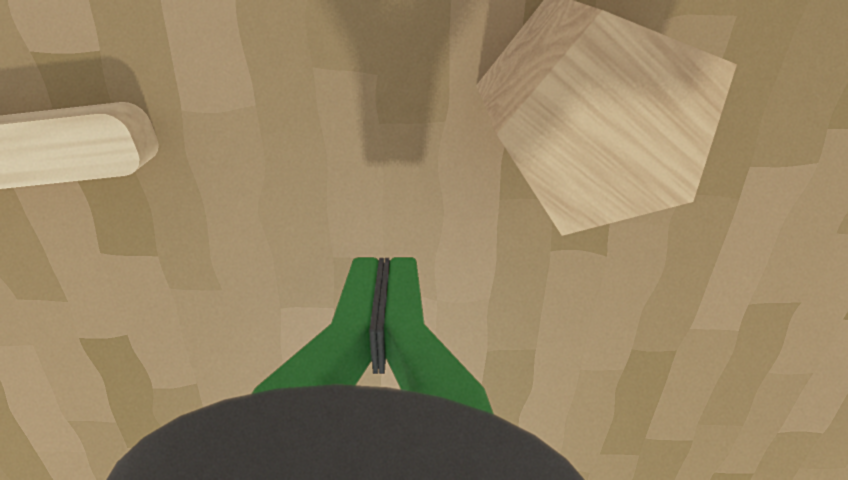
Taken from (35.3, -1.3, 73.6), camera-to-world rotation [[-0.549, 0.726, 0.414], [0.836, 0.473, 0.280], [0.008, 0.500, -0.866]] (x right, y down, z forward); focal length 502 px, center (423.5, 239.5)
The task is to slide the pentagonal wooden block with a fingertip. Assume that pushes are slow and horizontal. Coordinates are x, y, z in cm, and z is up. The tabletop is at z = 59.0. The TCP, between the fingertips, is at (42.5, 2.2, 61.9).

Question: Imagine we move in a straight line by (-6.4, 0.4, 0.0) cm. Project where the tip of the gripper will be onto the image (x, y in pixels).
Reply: (544, 91)

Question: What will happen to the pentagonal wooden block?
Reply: It slides, and turns clockwise by about 35° (seen from above).
